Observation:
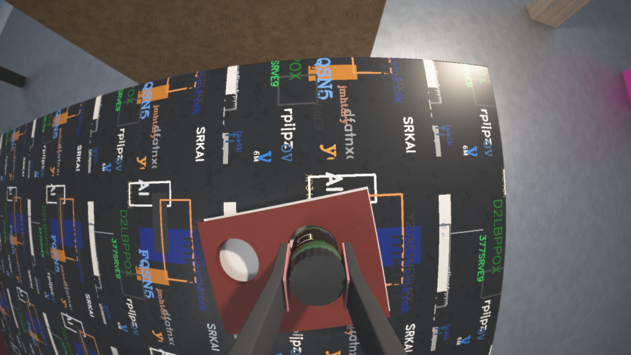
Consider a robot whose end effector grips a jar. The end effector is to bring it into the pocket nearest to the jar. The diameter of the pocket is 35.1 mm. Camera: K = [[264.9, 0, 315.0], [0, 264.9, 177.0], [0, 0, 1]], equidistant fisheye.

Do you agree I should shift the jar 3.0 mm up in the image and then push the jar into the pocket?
Not yet. That move goes the wrong way. Swing the jar's back end 9° left and 6° up in the image, pivoting on its leading end. Move the jar 3.0 mm down in the image. Then guide it straight in.
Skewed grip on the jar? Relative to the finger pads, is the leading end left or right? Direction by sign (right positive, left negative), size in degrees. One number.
-2
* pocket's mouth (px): [312, 250]
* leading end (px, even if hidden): [314, 247]
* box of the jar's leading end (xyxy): [295, 229, 332, 264]
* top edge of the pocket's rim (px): [312, 225]
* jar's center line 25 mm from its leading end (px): [315, 260]
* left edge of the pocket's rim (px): [286, 249]
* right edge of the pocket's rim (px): [338, 251]
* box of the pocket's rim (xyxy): [287, 225, 338, 275]
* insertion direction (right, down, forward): [0.12, 0.05, 0.99]
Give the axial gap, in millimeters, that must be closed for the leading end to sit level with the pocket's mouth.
Hard to tell from nearly end-on: about 0 to 9 mm. A look from the side would settle it.
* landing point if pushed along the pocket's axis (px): [314, 246]
